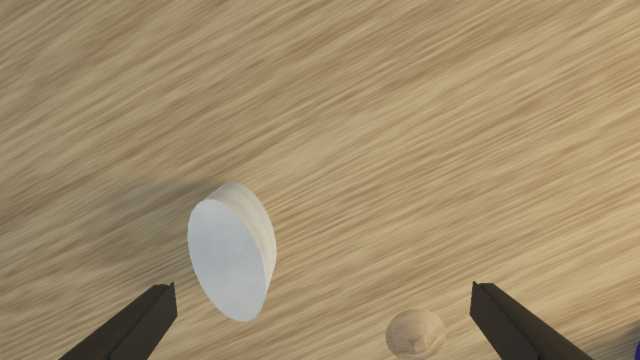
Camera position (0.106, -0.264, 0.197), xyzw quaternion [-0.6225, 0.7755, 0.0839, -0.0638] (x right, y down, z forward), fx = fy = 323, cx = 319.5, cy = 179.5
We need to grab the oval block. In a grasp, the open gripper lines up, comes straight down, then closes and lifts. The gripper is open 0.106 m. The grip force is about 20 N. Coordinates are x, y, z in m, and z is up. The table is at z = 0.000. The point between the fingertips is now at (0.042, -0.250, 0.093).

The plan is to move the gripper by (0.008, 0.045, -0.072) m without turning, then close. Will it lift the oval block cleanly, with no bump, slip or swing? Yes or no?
Yes

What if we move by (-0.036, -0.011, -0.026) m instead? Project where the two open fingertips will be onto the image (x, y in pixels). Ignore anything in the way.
(248, 330) and (479, 329)

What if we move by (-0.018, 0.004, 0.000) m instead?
(179, 344) and (465, 343)

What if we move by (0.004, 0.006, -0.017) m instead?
(177, 268) and (435, 267)

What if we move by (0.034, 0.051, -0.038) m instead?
(84, 208) and (314, 207)

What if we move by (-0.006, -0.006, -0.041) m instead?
(229, 258) and (447, 257)

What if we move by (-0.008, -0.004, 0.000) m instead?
(194, 317) and (485, 316)

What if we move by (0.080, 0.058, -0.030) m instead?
(13, 113) and (272, 111)
